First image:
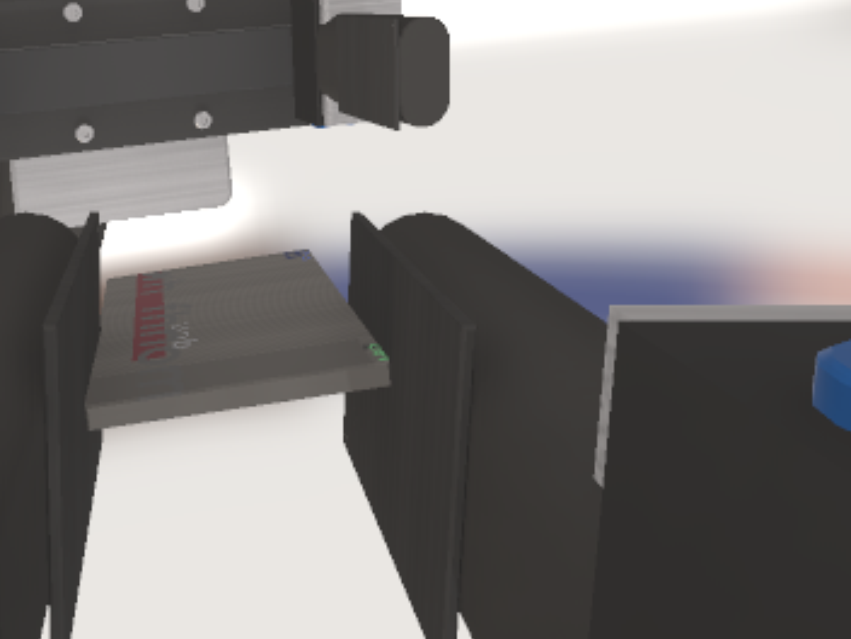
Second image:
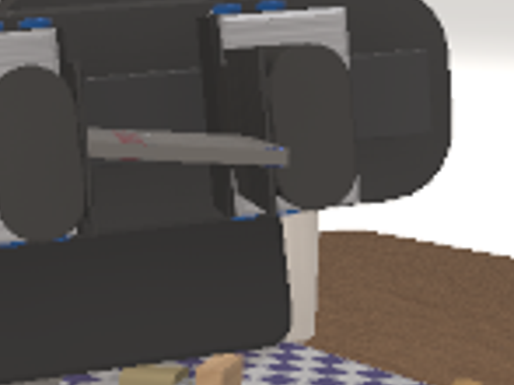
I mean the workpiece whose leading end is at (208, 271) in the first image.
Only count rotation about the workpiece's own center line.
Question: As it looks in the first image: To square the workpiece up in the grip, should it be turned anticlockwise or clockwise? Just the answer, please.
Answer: clockwise

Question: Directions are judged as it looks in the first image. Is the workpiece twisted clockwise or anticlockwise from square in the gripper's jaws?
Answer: anticlockwise
